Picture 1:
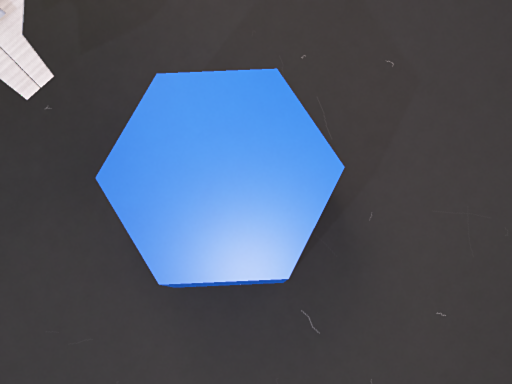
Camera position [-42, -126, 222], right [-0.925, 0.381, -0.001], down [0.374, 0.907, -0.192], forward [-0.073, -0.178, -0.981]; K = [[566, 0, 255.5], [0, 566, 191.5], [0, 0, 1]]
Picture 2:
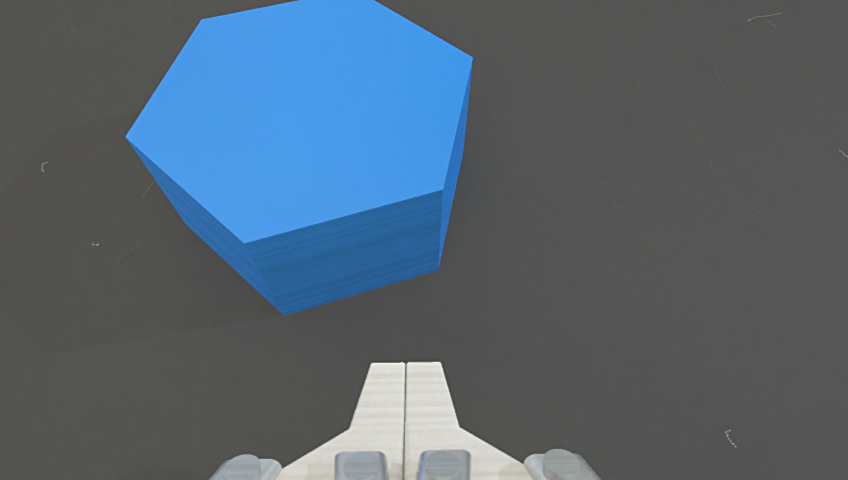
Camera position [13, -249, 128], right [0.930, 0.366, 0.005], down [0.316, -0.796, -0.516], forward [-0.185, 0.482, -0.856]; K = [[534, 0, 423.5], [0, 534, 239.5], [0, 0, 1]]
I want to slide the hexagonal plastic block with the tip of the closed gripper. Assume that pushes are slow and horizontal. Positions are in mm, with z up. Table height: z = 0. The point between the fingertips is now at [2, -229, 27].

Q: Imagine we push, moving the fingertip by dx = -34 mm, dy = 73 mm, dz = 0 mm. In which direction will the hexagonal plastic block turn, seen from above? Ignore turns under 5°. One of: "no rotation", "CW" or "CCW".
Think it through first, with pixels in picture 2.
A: The push goes from [407, 416] to [393, 101].
In picture 2, it goes mostly up.
The center of mass is at [321, 146]. Projected to the push's height, it's at [315, 122].
The push's line passes right of the center of mass.
Pushing up, right of the center of mass, turns it counterclockwise.
Answer: CCW
